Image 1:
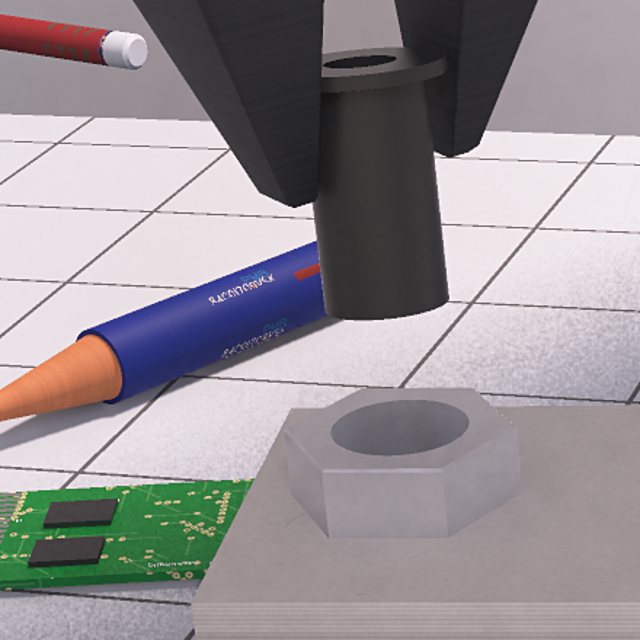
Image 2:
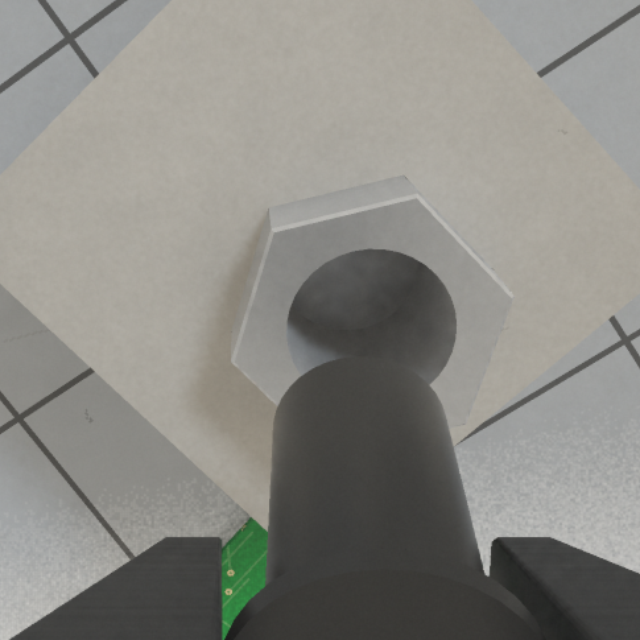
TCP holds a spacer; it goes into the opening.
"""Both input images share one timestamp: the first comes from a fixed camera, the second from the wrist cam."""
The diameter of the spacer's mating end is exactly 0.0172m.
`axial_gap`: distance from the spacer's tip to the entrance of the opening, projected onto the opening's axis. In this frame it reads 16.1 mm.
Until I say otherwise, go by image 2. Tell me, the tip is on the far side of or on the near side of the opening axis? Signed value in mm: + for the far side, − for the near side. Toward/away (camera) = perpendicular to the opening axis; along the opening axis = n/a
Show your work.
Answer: Image 2: tip at (359, 432), opening at (371, 330)
Image 1: tip at (387, 304), opening at (399, 427)
Let g be the gap along the axis, d the offset away from image 2's camera, and s the offset to the right in image 2
s ≈ -4.3 mm
In image 2 it looks 9.2 mm out along the axis: 0.37 g + 0.93 d + 0.05 s = 9.2
In image 1 it looks 17.0 mm out along the axis: 0.92 g + 0.25 d - 0.31 s = 17.0
Solving: g = 16.0 mm, d = 3.8 mm
Answer: 3.8

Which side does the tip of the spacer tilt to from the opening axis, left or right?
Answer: Right

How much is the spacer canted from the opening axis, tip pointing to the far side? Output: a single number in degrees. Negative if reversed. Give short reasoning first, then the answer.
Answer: Tip at (359, 432)
20 mm back along its center line: (372, 570)
If it were straight, that would be at (387, 545)
The difference has a component of 20.7 px to the far side
At about 10.97 px/mm, that's 20.7 / 10.97 = 1.9 mm
Its back end leans asin(1.9 / 20) = 5° that way, so its tip points to the near side
Answer: -5
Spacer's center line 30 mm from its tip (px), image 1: (363, 88)
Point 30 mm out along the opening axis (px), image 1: (380, 222)
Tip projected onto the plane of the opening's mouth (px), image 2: (343, 369)
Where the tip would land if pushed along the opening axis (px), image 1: (397, 411)

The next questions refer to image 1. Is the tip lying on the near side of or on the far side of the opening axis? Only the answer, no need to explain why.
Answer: Far side

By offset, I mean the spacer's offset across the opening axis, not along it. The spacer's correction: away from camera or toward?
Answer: Toward the camera.

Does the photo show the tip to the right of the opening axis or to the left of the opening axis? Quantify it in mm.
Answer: Left, 0.2 mm
